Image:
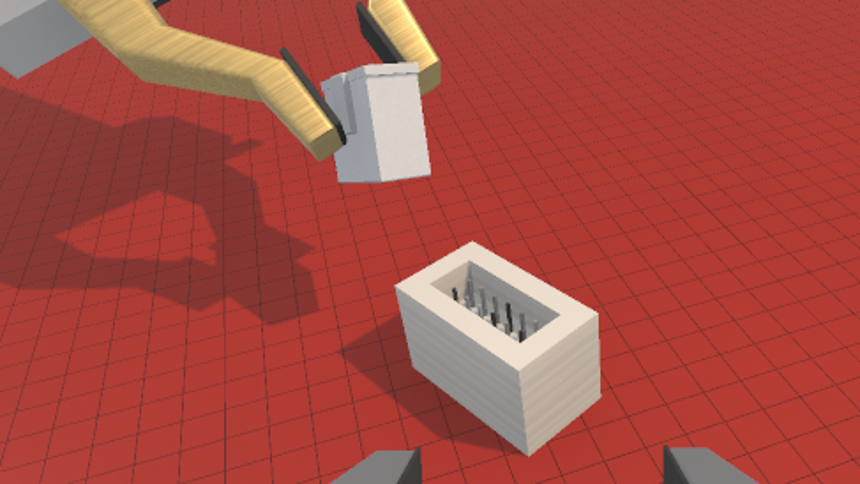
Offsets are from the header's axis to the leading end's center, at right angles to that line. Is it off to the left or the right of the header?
left
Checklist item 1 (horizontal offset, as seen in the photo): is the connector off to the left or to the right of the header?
Left
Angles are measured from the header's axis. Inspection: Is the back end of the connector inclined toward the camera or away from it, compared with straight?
The back end is inclined 26.7° away from the camera.
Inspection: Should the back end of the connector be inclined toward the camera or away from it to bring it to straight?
The back end should be inclined 26.7° toward the camera.
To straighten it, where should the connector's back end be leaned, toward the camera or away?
It should be leaned toward the camera.
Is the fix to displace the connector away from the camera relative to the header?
No
